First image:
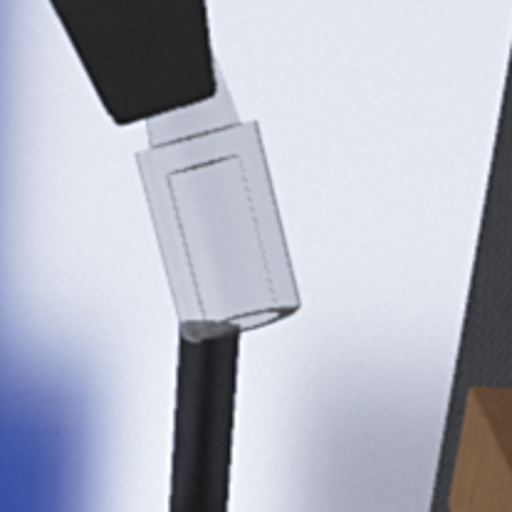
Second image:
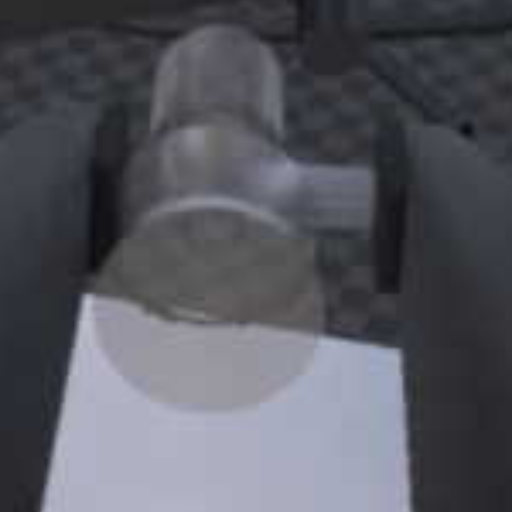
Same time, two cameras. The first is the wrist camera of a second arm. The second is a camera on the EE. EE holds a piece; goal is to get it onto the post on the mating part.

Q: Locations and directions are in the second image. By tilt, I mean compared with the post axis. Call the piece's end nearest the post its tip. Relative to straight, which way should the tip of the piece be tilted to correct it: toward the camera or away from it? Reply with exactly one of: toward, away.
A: toward
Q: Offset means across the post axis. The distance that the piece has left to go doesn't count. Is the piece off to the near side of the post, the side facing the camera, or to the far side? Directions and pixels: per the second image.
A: far
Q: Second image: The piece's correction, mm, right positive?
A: 10.4 mm
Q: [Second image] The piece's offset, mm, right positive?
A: -10.4 mm
